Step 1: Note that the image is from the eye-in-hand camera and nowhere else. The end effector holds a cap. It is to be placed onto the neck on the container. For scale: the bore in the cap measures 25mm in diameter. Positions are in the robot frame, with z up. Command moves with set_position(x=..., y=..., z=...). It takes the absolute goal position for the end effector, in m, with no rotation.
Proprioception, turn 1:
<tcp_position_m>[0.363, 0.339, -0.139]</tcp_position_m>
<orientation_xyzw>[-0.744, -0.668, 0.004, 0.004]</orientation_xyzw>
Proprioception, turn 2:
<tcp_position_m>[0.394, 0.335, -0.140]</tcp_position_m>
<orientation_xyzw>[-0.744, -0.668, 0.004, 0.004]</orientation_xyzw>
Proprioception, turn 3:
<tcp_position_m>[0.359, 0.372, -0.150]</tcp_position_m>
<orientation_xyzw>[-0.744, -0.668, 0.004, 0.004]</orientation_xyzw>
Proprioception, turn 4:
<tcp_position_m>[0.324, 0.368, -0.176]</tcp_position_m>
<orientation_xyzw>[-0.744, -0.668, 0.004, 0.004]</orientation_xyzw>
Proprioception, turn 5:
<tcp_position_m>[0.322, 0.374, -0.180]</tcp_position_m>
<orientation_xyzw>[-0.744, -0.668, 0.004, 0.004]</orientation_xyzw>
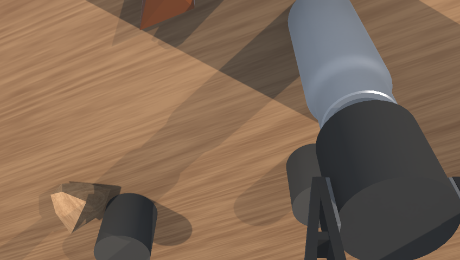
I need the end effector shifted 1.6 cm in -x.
set_position(x=0.306, y=0.374, z=-0.180)
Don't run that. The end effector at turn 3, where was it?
[0.359, 0.372, -0.150]
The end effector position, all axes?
[0.322, 0.374, -0.180]
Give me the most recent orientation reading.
[-0.744, -0.668, 0.004, 0.004]
